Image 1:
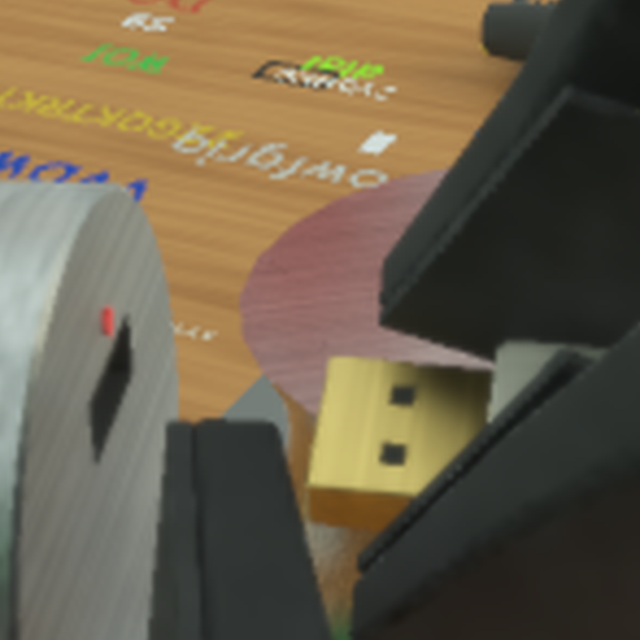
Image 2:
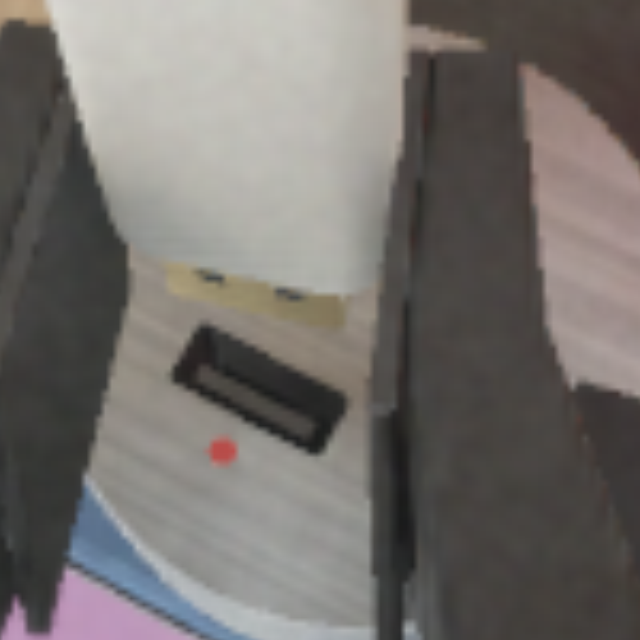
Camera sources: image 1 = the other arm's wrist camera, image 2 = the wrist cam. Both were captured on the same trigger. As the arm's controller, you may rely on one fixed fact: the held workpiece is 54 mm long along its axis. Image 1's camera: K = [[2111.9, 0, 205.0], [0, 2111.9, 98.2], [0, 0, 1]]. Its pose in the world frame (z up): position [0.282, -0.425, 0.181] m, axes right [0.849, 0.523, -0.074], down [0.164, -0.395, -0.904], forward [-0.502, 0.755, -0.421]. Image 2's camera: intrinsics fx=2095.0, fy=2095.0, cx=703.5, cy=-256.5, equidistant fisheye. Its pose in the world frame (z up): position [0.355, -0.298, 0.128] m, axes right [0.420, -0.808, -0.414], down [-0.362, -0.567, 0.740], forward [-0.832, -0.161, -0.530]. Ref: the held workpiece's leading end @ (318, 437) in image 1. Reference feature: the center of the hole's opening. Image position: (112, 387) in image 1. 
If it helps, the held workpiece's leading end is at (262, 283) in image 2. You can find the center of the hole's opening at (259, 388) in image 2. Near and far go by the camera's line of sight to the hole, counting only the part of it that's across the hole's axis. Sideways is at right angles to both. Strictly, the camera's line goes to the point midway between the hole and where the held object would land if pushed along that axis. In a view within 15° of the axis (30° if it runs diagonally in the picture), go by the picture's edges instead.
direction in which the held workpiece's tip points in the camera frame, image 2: [-0.14, 0.56, 0.81]

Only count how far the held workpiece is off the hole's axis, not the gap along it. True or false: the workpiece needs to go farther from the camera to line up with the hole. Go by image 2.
False

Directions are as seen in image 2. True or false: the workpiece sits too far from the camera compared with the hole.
True
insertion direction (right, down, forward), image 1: [-0.98, -0.01, 0.19]
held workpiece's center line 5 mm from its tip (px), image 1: (389, 444)
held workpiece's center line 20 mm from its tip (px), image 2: (246, 169)
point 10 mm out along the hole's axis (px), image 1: (249, 392)
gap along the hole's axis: 1.5 cm
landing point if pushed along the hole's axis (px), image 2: (281, 345)
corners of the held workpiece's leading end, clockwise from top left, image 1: (329, 353), (332, 394), (307, 525), (303, 485)
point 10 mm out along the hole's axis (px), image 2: (245, 350)

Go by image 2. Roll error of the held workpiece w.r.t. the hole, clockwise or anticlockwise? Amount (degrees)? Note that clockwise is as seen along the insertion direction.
anticlockwise, 16°

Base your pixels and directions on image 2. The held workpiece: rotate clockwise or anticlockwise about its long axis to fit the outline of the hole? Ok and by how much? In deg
clockwise, 16°

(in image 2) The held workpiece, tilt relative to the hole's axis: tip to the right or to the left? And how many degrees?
left, 3°

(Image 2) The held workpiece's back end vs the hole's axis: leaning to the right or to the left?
right

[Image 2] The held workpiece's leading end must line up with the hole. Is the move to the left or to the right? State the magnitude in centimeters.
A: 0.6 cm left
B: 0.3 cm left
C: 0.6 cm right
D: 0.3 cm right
B

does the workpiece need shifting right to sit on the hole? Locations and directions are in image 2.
no
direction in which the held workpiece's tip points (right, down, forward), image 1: [-0.98, -0.06, 0.20]
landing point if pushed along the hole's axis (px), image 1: (117, 429)
